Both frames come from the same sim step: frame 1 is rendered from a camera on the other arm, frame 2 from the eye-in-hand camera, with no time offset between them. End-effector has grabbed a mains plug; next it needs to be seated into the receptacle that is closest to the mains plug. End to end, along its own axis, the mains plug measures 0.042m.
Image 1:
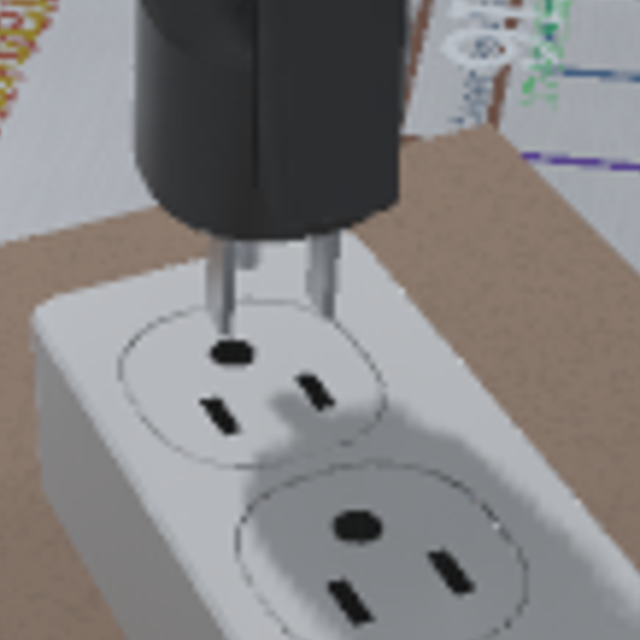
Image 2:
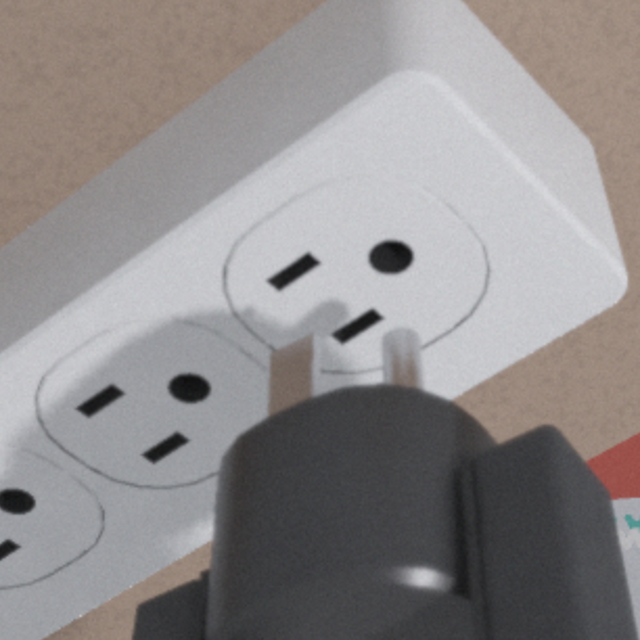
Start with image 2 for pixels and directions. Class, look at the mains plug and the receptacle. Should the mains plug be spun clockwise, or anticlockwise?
anticlockwise
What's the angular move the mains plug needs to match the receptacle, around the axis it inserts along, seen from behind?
7 degrees counterclockwise
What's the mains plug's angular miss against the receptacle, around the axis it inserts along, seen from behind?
7 degrees clockwise
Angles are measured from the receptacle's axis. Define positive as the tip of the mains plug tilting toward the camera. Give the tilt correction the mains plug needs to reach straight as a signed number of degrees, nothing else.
-2
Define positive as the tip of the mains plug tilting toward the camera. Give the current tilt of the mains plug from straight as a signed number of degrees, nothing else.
2
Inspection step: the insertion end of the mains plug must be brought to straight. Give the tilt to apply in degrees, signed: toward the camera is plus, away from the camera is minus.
-2°
